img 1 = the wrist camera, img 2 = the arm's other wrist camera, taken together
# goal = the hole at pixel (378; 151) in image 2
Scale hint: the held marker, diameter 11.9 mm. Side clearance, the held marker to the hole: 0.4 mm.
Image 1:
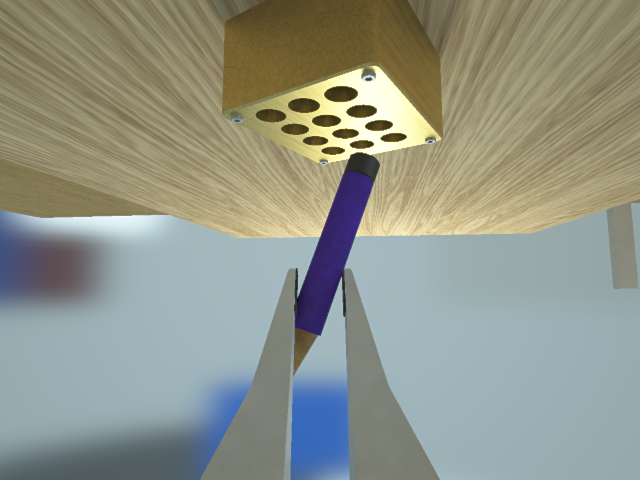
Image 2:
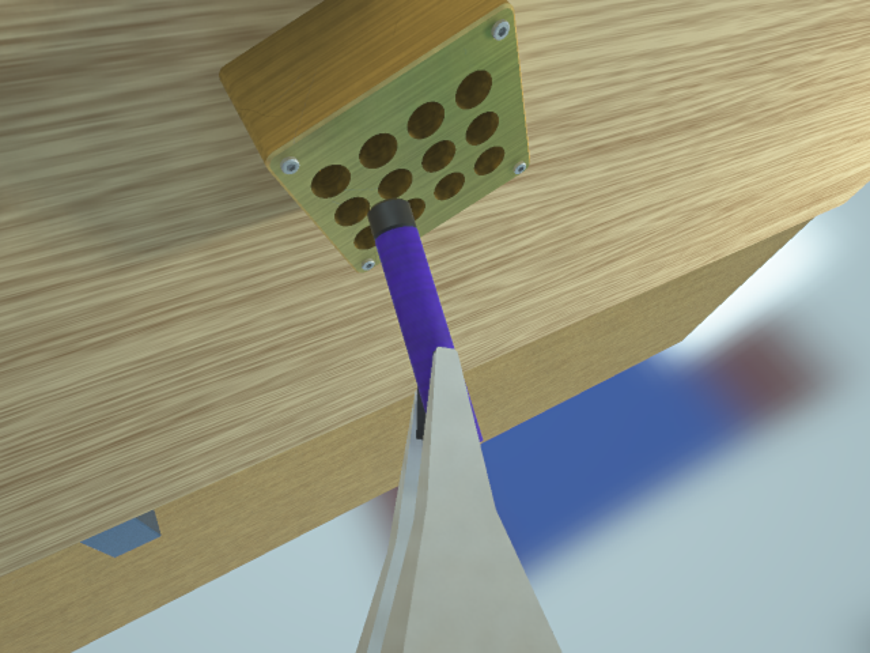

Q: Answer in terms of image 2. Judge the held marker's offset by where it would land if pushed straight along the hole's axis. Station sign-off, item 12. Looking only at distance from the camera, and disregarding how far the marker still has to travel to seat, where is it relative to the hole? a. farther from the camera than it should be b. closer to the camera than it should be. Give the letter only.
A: b

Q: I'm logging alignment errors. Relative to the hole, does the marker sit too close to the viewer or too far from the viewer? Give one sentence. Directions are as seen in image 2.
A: It sits too close to the viewer.
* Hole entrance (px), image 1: (361, 111)
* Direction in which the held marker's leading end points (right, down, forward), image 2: [-0.29, -0.94, 0.16]

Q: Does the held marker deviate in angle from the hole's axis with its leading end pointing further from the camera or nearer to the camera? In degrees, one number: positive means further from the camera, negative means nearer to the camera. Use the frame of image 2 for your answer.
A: -13

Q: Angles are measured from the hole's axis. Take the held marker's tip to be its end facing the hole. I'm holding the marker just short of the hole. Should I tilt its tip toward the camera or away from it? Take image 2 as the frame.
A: Away from the camera.
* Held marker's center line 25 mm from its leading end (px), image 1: (343, 220)
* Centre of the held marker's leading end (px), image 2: (387, 207)
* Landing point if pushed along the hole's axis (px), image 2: (352, 153)
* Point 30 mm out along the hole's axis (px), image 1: (362, 184)
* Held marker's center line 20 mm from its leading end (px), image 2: (408, 276)
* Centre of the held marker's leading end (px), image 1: (365, 158)
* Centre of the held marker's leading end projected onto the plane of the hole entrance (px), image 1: (364, 101)
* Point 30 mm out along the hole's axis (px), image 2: (426, 222)

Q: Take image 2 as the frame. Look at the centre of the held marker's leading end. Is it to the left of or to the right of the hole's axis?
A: Left

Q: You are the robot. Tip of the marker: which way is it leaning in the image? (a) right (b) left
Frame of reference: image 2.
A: a

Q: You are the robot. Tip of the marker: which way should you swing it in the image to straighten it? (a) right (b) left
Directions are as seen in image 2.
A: b
